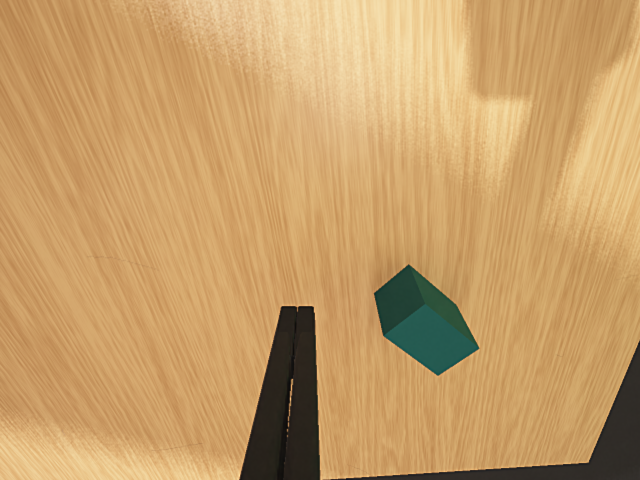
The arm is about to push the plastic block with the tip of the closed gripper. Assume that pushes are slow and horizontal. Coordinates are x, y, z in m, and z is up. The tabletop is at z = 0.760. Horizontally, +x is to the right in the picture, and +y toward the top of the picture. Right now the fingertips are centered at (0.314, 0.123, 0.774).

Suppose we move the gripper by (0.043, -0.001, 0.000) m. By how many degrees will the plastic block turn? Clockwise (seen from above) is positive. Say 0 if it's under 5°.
8

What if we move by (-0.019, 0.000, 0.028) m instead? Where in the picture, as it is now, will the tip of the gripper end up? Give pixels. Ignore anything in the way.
(240, 367)

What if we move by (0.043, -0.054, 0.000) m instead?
(386, 398)

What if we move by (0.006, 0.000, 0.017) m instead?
(309, 345)
